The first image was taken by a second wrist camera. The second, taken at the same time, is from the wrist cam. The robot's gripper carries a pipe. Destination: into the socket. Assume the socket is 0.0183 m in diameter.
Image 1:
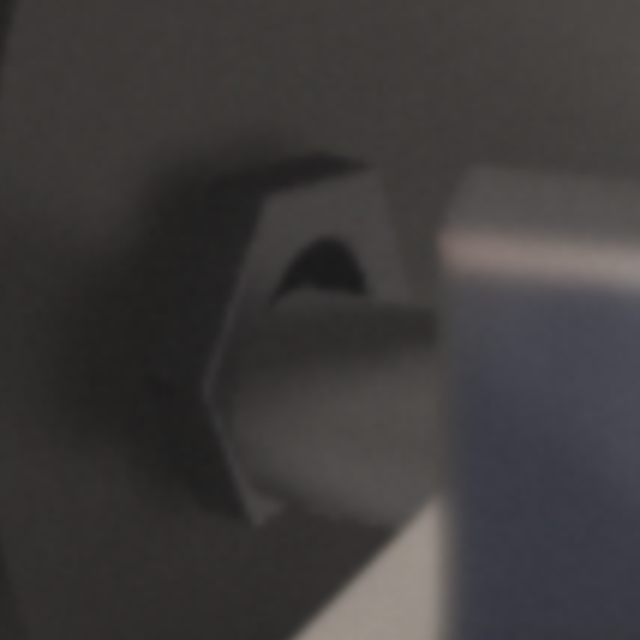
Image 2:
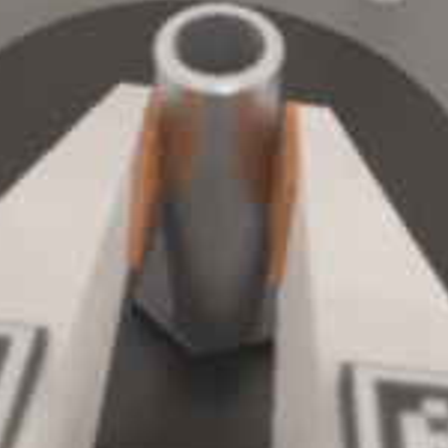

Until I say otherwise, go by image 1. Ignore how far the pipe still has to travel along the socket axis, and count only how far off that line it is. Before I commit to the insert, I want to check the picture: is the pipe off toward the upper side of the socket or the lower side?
It's off toward the lower side in the picture.

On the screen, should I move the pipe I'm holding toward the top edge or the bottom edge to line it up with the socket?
top

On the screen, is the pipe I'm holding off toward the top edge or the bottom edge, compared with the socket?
bottom

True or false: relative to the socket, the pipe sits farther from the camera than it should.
False

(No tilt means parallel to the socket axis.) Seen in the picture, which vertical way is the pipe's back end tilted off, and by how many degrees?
Up, 4°

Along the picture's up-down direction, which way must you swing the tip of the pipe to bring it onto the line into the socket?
Upward
